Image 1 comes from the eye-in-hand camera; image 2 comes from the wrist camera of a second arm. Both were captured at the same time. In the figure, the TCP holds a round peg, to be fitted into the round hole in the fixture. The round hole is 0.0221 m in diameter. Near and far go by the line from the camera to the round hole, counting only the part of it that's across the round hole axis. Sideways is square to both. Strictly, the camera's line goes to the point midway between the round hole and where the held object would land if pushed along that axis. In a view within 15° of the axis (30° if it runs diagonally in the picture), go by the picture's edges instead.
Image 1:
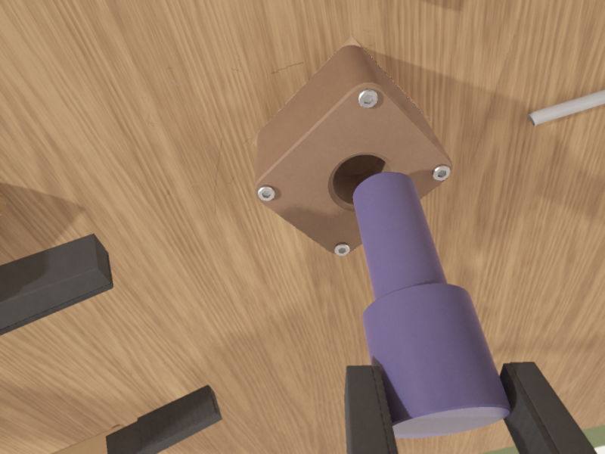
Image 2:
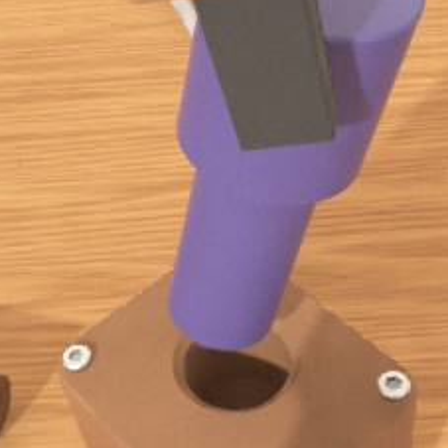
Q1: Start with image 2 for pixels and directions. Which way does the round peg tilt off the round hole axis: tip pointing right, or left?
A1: left

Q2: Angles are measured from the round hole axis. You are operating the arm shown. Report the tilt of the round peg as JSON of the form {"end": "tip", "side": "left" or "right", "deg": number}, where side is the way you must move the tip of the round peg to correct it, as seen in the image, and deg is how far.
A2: {"end": "tip", "side": "right", "deg": 16}

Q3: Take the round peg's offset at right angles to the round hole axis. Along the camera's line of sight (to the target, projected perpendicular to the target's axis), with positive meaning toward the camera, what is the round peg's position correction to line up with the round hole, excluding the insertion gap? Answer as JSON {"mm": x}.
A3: {"mm": 6}

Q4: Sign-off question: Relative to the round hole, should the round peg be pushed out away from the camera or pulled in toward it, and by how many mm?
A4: In toward the camera, 6 mm

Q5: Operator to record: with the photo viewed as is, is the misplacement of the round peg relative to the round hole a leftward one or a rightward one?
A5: Leftward

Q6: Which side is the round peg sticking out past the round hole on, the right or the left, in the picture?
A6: left

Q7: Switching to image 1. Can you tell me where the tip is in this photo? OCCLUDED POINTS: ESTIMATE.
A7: [382, 189]

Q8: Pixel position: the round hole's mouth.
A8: [363, 183]

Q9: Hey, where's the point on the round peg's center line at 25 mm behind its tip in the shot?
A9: [398, 248]

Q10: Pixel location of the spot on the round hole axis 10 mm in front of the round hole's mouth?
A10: [367, 199]

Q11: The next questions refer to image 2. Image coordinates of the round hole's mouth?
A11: [235, 358]

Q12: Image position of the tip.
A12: [219, 312]

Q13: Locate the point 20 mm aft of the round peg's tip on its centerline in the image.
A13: [238, 245]

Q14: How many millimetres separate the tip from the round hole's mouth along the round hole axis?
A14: 8 mm

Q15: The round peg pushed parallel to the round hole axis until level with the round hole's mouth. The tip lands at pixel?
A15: [223, 337]

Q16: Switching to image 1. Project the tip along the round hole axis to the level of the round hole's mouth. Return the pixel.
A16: [378, 176]
